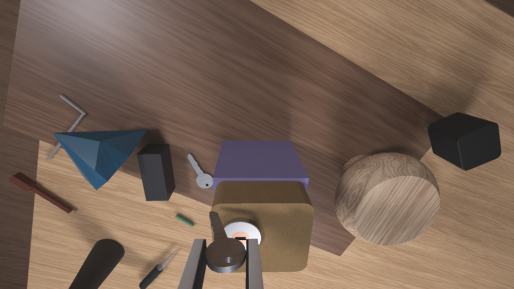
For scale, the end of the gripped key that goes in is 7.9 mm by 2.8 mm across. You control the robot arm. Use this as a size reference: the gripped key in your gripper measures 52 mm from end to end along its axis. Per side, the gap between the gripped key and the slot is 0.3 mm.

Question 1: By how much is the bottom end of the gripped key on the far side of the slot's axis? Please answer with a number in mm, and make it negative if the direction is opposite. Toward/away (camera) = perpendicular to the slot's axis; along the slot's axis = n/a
-24
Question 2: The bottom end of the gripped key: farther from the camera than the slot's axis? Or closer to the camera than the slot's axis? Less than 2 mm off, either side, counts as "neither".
closer
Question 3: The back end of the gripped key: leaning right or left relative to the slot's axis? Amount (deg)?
right, 18°
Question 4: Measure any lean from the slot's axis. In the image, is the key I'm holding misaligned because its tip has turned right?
No
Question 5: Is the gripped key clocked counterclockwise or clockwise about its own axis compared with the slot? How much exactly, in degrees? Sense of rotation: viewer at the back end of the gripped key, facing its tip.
Unclear from this view: somewhere between 26° clockwise and 3° counterclockwise. I'd look again from closer, or from another side.
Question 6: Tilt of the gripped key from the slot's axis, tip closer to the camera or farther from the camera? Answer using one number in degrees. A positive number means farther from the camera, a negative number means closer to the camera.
+7
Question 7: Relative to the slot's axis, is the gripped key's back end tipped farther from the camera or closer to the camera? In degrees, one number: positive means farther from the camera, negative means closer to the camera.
-7
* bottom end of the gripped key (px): (211, 213)
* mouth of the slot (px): (240, 238)
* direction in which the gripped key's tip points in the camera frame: [-0.37, -0.28, 0.89]
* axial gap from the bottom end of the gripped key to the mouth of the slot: 4 mm
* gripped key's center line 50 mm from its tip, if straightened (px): (197, 276)
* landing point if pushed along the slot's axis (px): (211, 209)
